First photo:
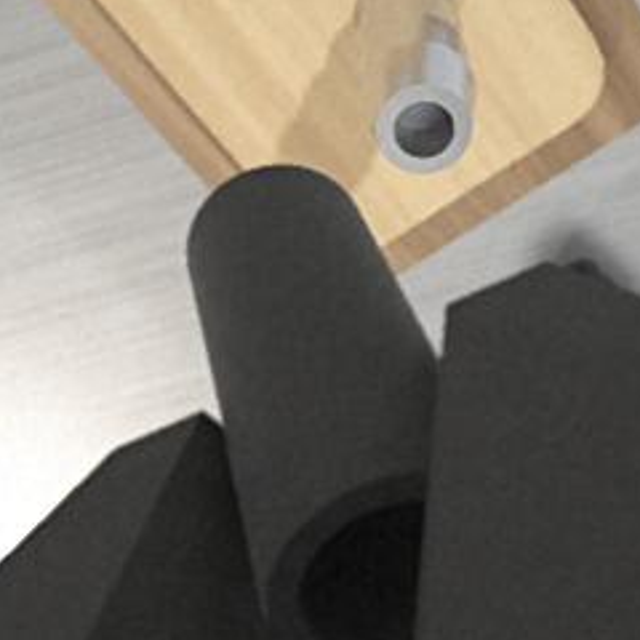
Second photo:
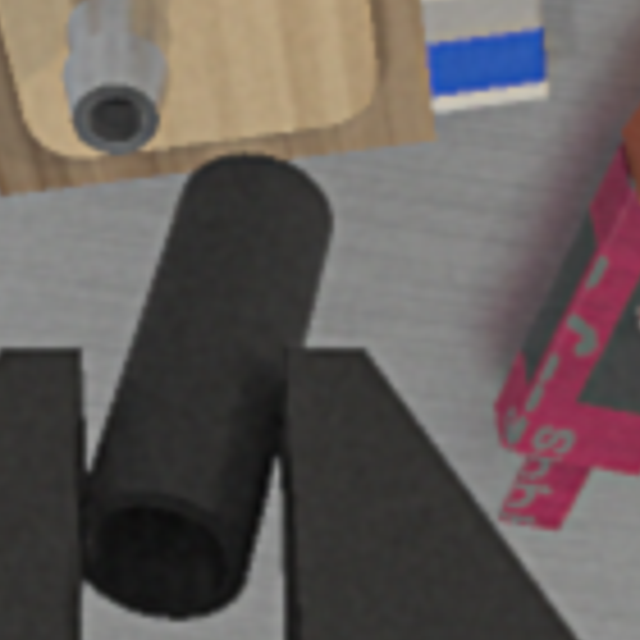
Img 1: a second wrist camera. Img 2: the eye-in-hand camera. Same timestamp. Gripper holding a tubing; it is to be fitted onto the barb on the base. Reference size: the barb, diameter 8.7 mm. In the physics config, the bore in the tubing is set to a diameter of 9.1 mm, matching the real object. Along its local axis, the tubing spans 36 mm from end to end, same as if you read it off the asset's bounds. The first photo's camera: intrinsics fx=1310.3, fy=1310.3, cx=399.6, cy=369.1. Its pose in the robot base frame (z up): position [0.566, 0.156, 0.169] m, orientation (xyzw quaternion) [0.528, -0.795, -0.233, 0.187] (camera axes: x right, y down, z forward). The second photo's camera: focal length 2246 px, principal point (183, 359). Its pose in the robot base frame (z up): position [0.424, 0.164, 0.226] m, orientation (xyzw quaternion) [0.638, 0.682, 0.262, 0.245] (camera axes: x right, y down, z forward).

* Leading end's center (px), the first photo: (277, 248)
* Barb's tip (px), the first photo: (424, 130)
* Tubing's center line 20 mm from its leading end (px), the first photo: (334, 402)
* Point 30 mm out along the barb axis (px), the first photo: (462, 373)
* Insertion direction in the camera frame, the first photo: [-0.05, -0.57, 0.82]
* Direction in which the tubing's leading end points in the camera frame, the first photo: [-0.23, -0.48, 0.85]
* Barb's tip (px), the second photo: (115, 120)
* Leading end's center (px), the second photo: (256, 213)
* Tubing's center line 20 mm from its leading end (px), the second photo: (205, 392)
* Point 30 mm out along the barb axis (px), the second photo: (105, 381)
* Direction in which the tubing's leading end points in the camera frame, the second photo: [0.20, -0.66, 0.73]
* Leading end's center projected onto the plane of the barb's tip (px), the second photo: (253, 133)
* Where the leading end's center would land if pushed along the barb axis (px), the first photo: (280, 178)
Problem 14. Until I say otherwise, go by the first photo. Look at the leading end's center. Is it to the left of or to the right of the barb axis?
Left
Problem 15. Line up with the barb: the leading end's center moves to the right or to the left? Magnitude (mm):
10 mm right
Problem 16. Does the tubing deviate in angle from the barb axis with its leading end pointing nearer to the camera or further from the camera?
Further
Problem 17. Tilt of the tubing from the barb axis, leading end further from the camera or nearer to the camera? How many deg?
5° further
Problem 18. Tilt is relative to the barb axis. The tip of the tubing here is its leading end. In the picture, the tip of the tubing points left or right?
left
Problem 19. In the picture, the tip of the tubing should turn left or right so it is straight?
right
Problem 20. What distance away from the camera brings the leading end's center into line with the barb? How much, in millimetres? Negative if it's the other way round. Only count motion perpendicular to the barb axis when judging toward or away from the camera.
-3
